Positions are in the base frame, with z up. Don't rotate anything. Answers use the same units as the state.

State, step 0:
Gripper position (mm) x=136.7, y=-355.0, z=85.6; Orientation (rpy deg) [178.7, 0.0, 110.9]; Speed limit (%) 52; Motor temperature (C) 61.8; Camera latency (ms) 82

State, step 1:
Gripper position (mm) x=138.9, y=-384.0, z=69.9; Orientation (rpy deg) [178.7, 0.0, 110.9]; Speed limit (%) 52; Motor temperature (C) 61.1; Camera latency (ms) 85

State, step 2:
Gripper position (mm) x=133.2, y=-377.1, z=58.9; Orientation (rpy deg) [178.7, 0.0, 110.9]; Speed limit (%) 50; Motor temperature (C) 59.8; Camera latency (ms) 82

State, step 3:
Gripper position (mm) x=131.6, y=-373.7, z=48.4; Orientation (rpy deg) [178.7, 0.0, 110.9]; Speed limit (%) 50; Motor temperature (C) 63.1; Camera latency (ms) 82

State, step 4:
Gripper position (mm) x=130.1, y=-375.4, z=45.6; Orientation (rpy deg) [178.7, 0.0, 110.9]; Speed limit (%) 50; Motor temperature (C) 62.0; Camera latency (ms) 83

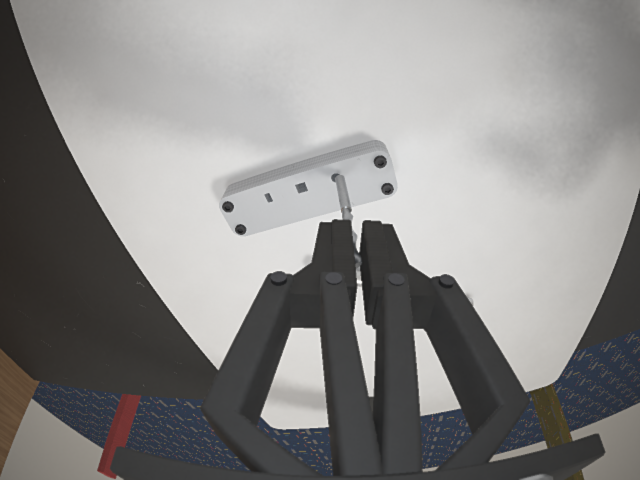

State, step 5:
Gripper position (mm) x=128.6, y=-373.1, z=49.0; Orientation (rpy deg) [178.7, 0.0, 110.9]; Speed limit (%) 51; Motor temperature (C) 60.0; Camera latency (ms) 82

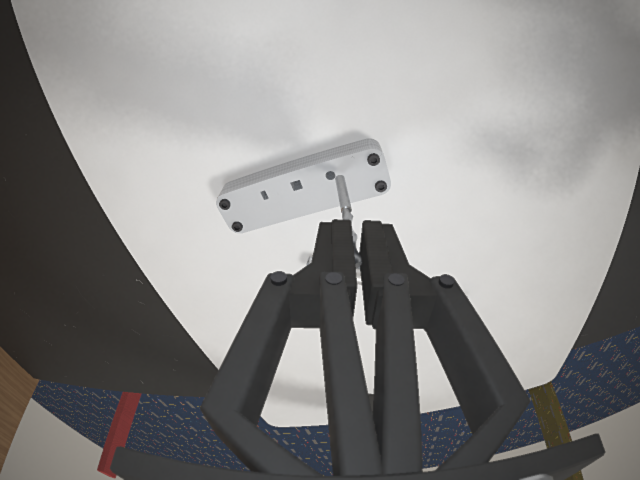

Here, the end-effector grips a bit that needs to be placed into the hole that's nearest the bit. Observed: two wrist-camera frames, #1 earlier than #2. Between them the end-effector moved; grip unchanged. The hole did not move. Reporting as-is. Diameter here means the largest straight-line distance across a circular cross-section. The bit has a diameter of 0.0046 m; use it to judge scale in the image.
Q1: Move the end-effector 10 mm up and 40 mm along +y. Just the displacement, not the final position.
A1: x=0.0, y=40.0, z=10.0
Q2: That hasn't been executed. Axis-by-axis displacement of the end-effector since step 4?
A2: x=-1.5, y=2.3, z=3.4
